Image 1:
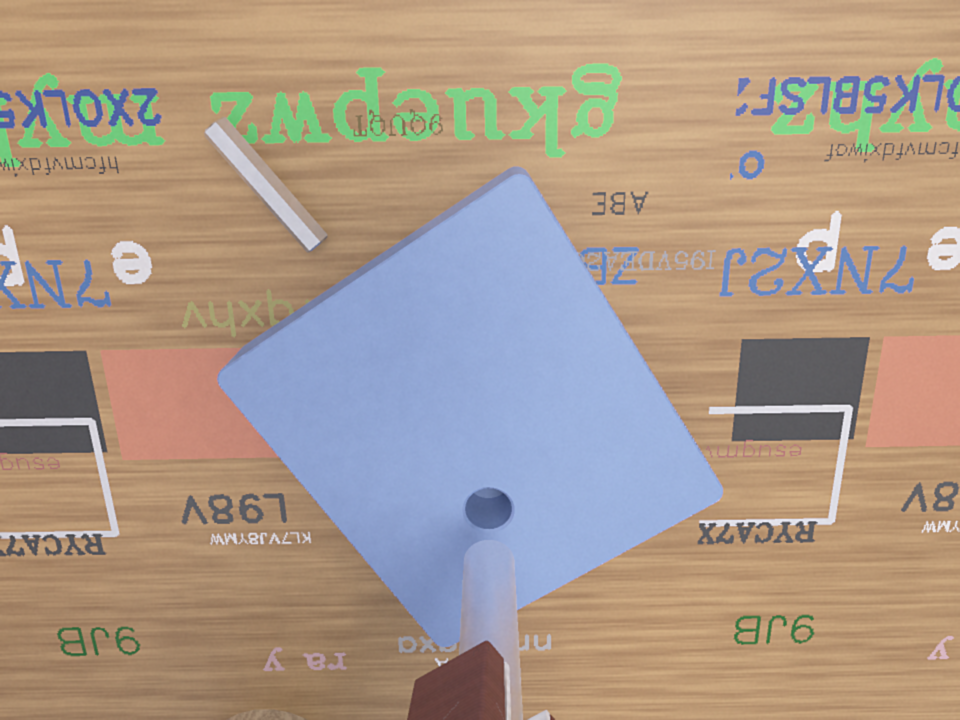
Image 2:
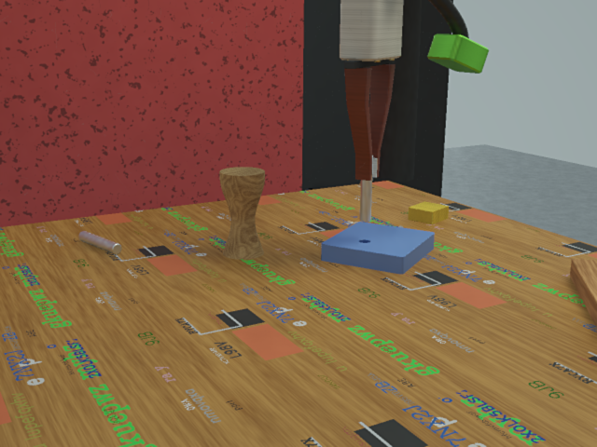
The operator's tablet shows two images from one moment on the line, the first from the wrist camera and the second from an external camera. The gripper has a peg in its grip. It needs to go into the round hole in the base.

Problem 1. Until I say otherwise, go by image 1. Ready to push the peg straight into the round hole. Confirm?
Yes. It's lined up and straight, so guide it straight in.
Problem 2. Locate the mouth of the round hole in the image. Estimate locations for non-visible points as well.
[488, 510]
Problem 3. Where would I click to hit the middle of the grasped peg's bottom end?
[489, 559]
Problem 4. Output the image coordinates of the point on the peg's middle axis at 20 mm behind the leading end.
[489, 625]
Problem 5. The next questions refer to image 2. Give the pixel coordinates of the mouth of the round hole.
[364, 241]
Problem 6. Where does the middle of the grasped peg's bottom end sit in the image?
[365, 220]
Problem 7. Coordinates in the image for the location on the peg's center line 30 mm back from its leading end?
[366, 188]
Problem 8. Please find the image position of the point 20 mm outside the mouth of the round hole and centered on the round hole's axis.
[365, 219]
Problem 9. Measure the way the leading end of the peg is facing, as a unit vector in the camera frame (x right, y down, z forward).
[-0.01, 0.96, 0.27]
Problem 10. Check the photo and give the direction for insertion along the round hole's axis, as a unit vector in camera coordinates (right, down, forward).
[-0.01, 0.96, 0.27]
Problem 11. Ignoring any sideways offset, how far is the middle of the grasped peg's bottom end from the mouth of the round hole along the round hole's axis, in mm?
19.1 mm
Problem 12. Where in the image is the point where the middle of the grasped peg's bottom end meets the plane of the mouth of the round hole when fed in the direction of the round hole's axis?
[364, 241]
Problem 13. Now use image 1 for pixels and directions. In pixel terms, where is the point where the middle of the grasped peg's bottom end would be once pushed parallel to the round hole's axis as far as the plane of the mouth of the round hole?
[488, 510]
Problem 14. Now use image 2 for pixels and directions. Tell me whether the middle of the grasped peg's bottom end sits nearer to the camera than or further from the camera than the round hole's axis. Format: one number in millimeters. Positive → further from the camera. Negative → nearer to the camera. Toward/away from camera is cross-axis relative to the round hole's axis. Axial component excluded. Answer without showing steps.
-0.1
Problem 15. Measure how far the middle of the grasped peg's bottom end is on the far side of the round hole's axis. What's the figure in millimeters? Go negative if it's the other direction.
-0.1
